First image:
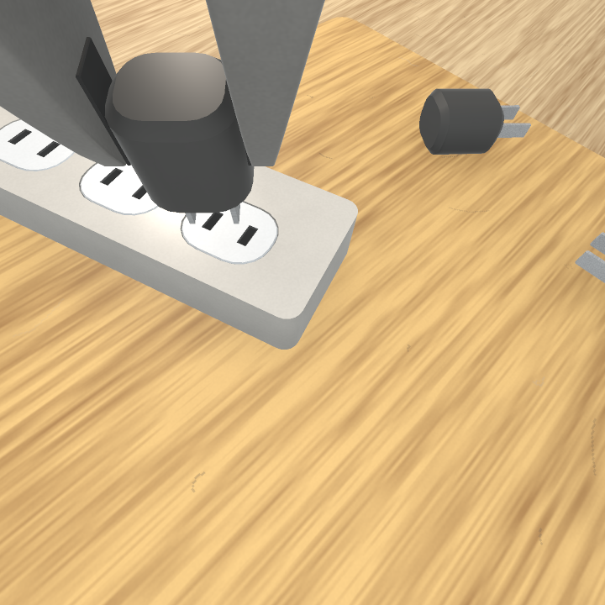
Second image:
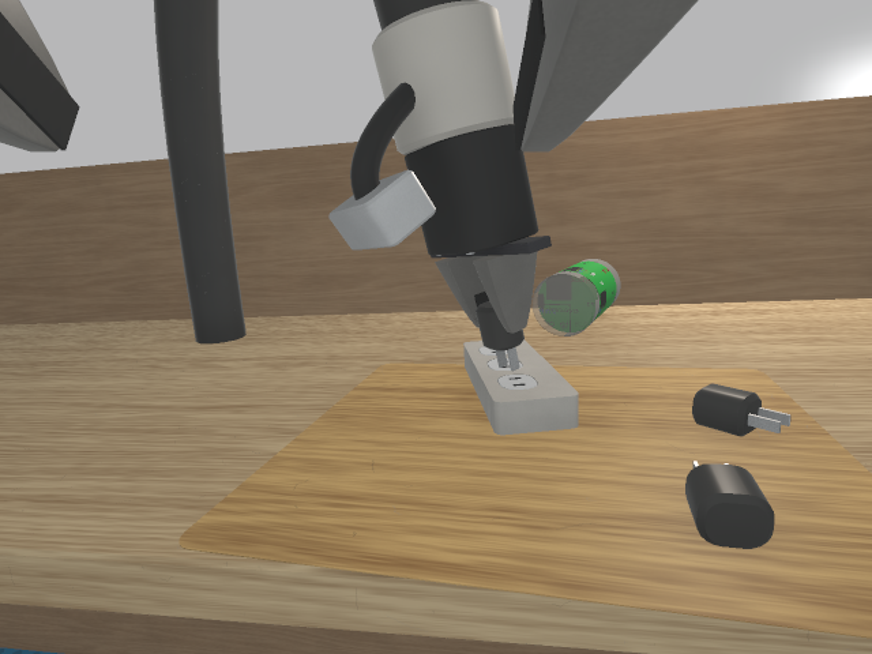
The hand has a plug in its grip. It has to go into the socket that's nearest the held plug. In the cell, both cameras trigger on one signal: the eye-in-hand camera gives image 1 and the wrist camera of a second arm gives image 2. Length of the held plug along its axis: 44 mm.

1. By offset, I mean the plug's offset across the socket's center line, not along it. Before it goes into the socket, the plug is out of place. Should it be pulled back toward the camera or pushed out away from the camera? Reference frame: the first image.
Pushed out

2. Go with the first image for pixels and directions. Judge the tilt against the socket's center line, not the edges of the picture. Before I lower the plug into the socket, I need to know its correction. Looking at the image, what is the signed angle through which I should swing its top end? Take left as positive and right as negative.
-6°

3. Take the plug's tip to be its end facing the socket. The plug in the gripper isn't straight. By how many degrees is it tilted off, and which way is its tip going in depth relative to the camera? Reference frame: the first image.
8°, tip away from the camera

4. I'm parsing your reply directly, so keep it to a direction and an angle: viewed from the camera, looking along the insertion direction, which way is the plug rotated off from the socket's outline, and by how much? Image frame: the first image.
counterclockwise 26°

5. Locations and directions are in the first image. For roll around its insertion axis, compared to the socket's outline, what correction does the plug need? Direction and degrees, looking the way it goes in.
Clockwise 26°

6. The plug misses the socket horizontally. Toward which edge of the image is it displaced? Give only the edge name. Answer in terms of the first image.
left

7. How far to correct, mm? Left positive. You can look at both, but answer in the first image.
-3.8 mm

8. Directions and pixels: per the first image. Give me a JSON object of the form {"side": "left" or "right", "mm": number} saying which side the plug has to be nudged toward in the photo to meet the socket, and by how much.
{"side": "right", "mm": 3.8}
